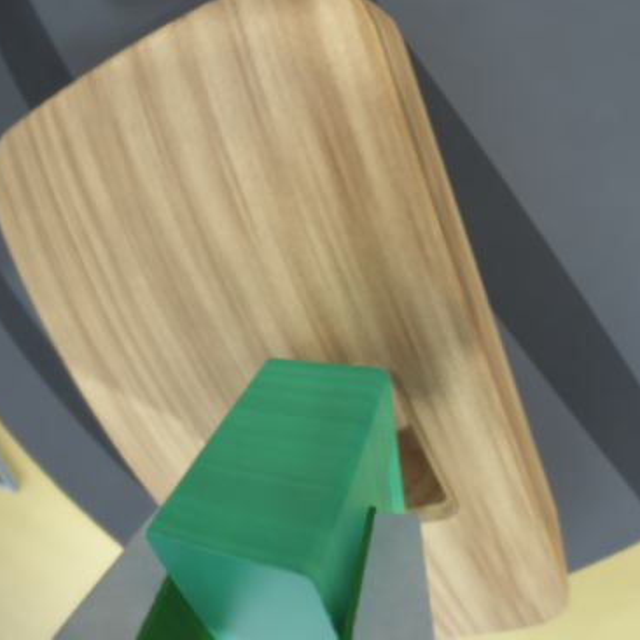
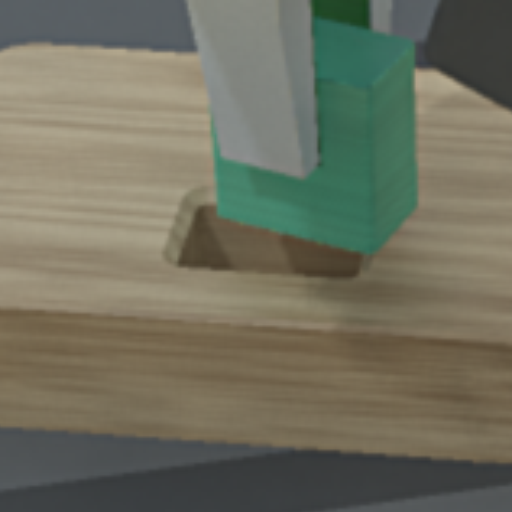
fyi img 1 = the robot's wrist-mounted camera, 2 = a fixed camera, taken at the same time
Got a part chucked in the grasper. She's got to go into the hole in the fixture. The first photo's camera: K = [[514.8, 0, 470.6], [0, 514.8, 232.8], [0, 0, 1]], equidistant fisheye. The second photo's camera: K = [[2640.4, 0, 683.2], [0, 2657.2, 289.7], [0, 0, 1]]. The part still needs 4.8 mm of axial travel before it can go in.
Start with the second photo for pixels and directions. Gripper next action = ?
Swing the part's tail end 4 deg toward the viewer, pivoting on its leading end. Twist it 17 deg anticlockwise, as seen from its tail end. Shift the part 7 mm to the left and 2 mm away from the viewer. Then guide it straight in.
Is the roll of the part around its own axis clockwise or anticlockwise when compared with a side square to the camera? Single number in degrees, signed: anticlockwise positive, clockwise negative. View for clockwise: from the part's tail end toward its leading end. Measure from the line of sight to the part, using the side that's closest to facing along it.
-29
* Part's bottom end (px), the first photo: (338, 446)
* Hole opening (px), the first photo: (364, 459)
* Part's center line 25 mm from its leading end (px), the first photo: (274, 604)
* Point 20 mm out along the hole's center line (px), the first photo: (338, 568)
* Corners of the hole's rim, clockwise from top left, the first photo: (272, 395), (381, 371), (449, 510), (352, 525)
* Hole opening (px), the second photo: (275, 231)
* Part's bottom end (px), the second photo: (318, 209)
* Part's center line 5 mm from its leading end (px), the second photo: (316, 182)
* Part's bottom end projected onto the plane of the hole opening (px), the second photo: (319, 235)
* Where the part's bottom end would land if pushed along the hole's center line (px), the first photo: (346, 423)
